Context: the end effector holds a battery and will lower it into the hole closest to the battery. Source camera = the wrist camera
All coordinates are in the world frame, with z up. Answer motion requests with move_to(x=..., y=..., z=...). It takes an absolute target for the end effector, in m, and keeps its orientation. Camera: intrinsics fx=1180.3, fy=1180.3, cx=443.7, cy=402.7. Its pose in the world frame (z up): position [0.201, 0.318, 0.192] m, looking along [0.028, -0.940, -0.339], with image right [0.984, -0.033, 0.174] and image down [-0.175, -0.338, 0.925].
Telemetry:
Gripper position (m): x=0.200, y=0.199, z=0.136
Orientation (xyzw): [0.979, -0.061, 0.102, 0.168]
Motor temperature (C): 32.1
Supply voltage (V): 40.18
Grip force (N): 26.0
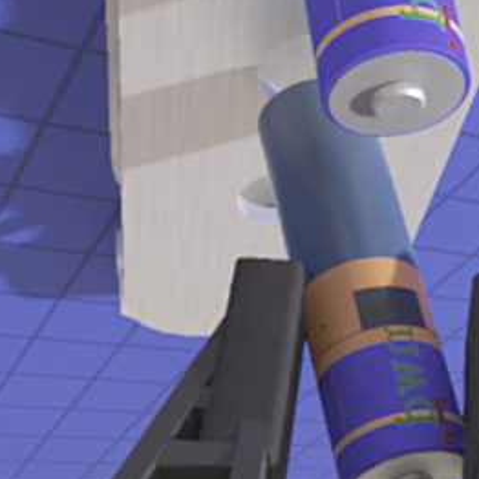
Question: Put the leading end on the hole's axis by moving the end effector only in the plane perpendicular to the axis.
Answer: move_to(x=0.201, y=0.201, z=0.136)
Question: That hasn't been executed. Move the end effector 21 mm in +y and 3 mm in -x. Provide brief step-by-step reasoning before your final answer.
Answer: Now at x=0.200, y=0.199, z=0.136
Move by x=-0.003, y=0.021, z=0.000
x: 0.200 - 0.003 = 0.197
y: 0.199 + 0.021 = 0.220
z: 0.136 + 0.000 = 0.136
Final answer: move_to(x=0.197, y=0.220, z=0.136)
